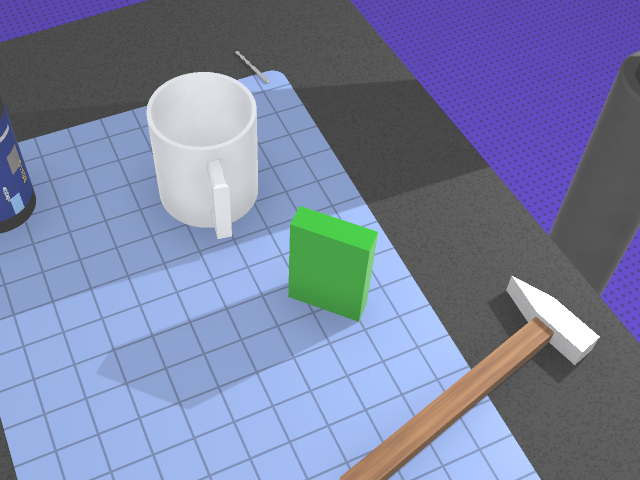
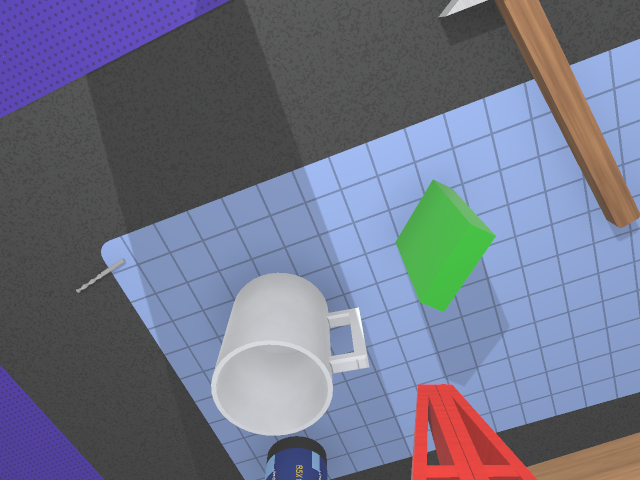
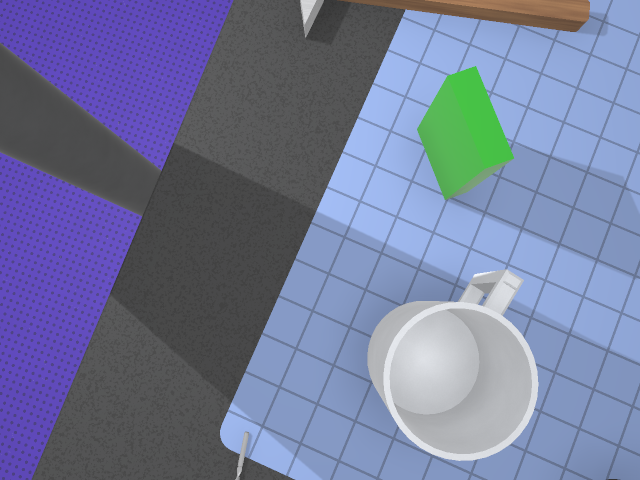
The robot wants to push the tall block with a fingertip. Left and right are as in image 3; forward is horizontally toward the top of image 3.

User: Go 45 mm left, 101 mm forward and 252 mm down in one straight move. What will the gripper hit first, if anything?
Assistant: Nothing
